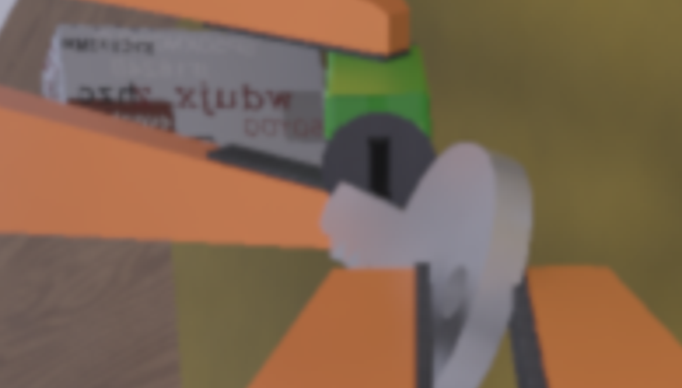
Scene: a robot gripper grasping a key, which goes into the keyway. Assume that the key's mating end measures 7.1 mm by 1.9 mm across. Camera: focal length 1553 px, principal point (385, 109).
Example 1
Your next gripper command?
Swing the key's rear end 15° left and 10° away from the camera, pivoting on its tip. Turn it 22° counterclockwise, as seen from its rear end. Move the key 5 mm right and 1 mm away from the camera. Then guide it straight in.

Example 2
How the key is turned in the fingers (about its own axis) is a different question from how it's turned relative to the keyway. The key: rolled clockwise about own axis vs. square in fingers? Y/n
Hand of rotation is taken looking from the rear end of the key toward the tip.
Yes

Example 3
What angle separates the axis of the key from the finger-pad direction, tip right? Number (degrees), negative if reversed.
-17
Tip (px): (331, 216)
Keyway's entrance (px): (379, 168)
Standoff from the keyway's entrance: 20 mm
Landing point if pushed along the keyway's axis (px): (334, 159)
